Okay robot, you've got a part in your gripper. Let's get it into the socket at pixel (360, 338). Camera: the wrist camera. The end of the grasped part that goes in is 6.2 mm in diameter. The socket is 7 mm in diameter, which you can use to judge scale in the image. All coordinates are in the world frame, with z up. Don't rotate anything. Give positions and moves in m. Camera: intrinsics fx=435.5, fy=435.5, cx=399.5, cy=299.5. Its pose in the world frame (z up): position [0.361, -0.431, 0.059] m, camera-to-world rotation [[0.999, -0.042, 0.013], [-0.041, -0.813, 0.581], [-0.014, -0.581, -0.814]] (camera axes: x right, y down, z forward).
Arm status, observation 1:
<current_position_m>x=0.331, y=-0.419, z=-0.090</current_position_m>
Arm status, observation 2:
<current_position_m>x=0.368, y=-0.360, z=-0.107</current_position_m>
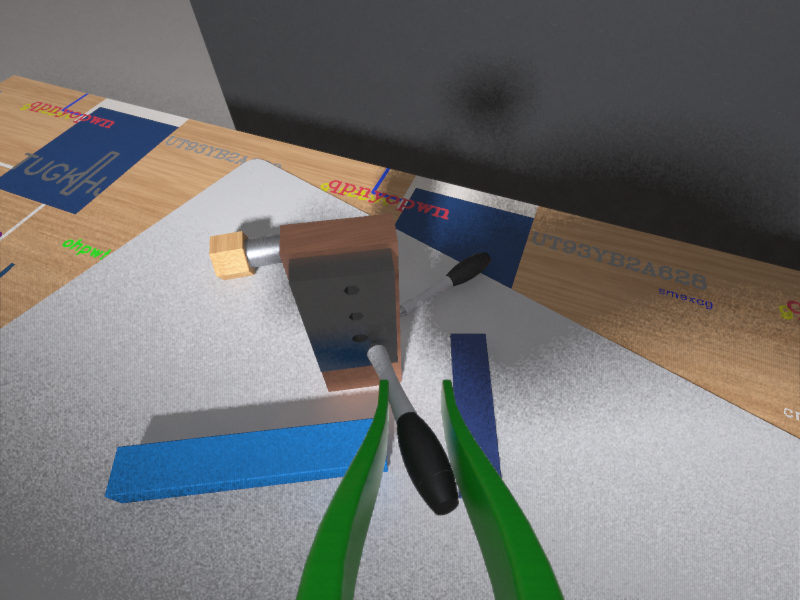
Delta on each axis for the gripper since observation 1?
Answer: x=0.037, y=0.059, z=-0.017
